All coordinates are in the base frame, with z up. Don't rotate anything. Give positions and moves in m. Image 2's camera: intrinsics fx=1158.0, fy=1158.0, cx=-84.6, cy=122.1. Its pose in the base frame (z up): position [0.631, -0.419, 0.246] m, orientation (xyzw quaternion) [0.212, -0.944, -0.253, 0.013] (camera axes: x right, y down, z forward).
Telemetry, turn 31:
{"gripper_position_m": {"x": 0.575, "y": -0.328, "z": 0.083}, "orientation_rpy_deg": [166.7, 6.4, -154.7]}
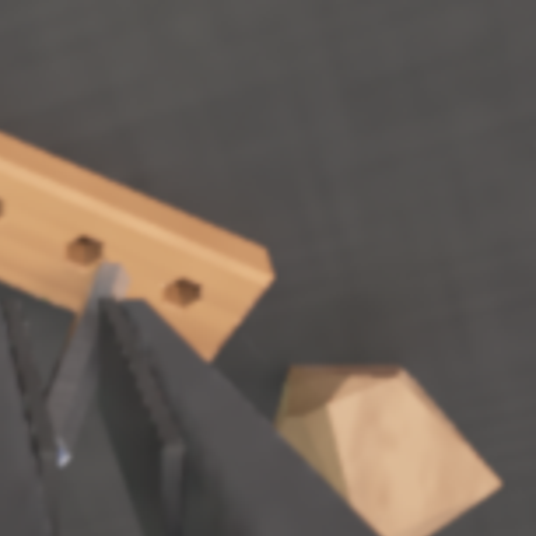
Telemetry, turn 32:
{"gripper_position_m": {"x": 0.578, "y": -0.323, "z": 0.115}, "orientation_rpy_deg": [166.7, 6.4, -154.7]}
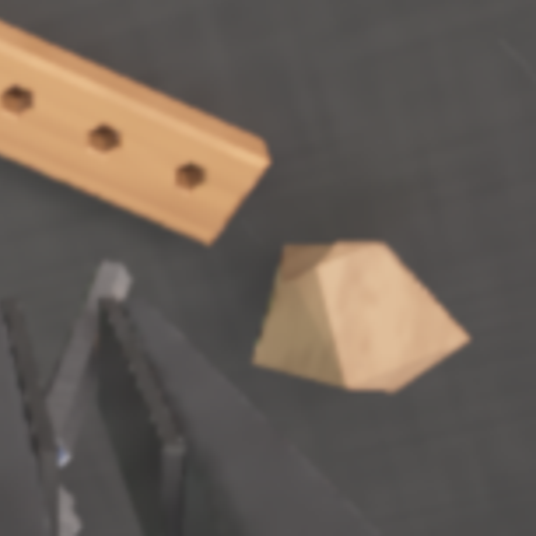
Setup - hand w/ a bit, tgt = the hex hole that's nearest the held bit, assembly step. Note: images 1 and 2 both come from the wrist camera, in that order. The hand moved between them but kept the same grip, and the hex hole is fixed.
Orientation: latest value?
[166.7, 6.4, -154.7]
